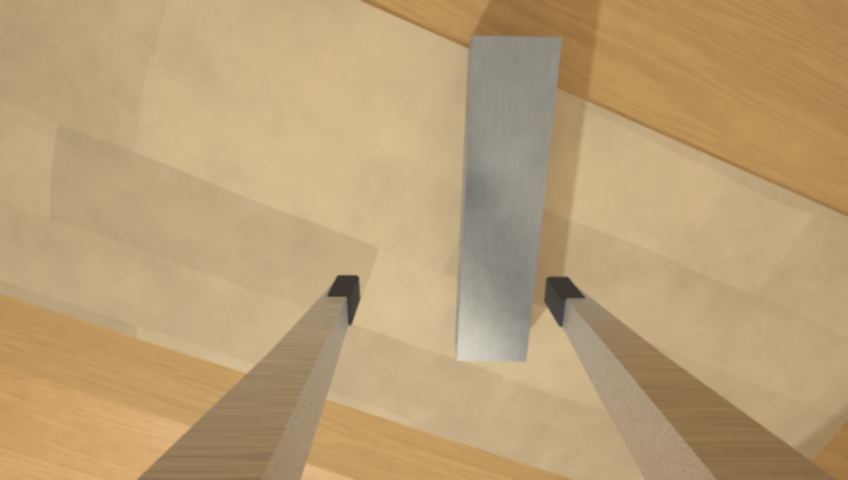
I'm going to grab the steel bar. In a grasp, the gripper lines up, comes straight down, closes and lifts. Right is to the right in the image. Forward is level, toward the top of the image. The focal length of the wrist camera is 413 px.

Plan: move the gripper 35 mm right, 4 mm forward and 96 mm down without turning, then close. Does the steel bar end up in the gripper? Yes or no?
Yes
